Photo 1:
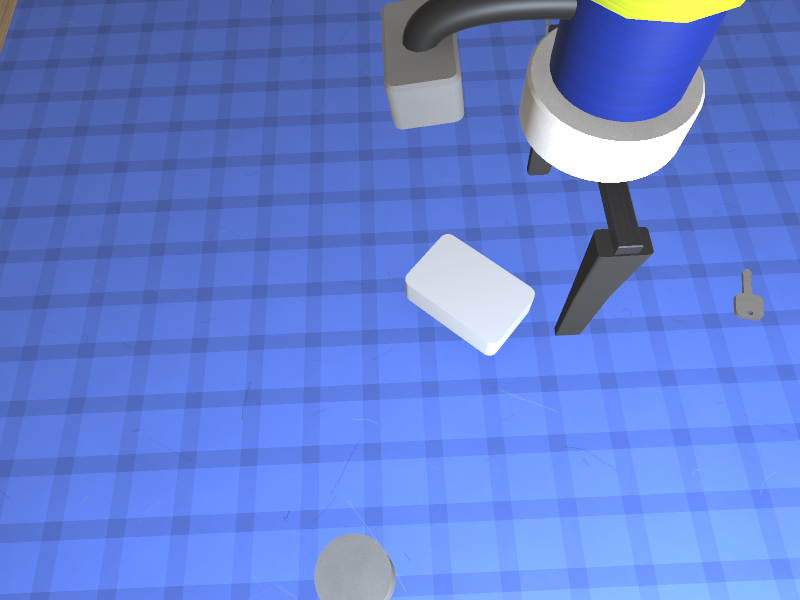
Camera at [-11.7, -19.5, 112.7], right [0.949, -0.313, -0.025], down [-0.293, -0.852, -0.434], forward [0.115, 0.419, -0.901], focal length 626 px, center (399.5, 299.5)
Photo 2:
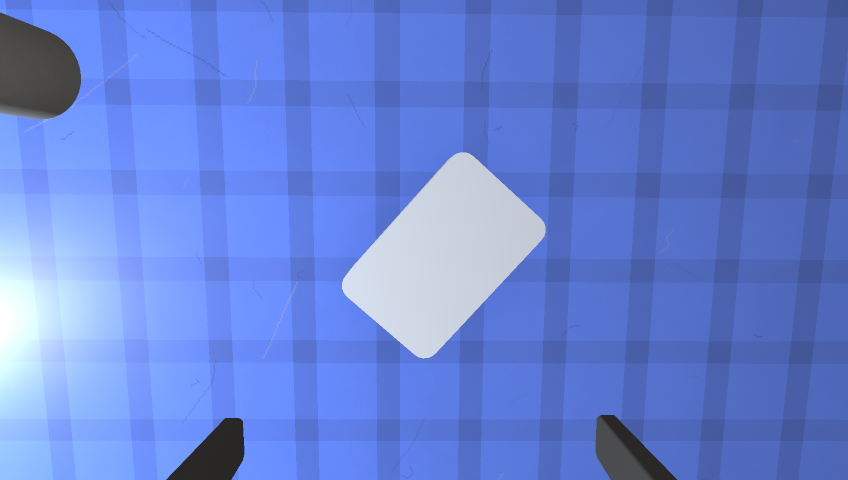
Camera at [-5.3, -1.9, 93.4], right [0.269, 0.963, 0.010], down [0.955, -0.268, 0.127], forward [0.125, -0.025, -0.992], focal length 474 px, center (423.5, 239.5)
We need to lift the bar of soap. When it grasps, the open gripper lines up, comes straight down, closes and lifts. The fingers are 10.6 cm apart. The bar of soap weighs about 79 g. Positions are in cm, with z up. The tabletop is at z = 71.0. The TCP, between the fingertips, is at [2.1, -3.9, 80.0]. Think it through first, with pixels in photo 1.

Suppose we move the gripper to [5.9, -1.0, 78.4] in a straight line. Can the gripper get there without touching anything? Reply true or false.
Path of the gripper's tip: [551, 246] to [580, 205]
Height above the table: 9.0 cm to 7.4 cm
Nothing is in the way.
Answer: true
